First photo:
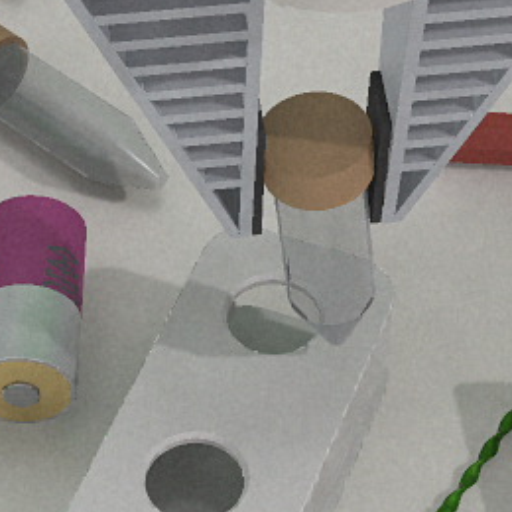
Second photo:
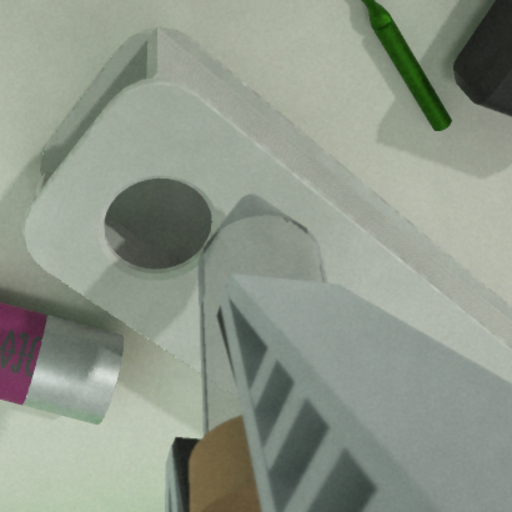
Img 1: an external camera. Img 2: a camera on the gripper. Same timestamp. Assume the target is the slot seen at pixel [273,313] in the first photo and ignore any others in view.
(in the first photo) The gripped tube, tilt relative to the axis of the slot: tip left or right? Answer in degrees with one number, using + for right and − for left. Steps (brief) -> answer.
Tip at (336, 337)
50 mm back along its center line: (320, 193)
If it were straight, that would be at (343, 188)
The difference has a component of 22.9 px left
At about 4.84 px/mm, that's 22.9 / 4.84 = 4.7 mm
Its tail end leans asin(4.7 / 50) = 5° that way, so its tip points right
So: 5
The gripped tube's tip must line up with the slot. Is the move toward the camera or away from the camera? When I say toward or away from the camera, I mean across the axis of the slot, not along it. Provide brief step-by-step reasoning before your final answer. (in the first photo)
The first photo: tip at (336, 337), slot at (273, 313)
The second photo: tip at (250, 205), slot at (157, 230)
Let g be the gap along the axis, d the offset away from the first photo's camera, and s the offset to the right in the first photo
s ≈ 14.4 mm
In the first photo it looks -5.0 mm out along the axis: 0.62 g + 0.79 d - 0.02 s = -5.0
In the second photo it looks -3.9 mm out along the axis: 0.5 g - 0.33 d - 0.81 s = -3.9
Solving: g = 7.6 mm, d = -12.0 mm
So: away
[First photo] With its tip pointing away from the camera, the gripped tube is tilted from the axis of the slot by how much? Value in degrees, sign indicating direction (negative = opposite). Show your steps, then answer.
Tip at (336, 337)
50 mm back along its center line: (320, 193)
If it were straight, that would be at (343, 188)
The difference has a component of 4.1 px toward the camera
At about 3.64 px/mm, that's 4.1 / 3.64 = 1.1 mm
Its tail end leans asin(1.1 / 50) = 1° that way, so its tip points away from the camera
So: 1
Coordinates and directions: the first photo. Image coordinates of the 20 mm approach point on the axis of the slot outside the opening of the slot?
(274, 257)
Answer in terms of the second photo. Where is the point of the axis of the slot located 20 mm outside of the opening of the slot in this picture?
(157, 287)
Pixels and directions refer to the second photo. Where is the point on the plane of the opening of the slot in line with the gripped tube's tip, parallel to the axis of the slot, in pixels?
(246, 186)
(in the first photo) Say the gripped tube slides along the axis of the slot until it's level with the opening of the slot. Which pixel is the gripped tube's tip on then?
(335, 357)
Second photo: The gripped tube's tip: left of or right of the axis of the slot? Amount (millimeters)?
right, 17.5 mm
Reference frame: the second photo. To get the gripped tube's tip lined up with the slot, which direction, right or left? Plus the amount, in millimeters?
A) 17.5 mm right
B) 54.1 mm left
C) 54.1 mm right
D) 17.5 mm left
D
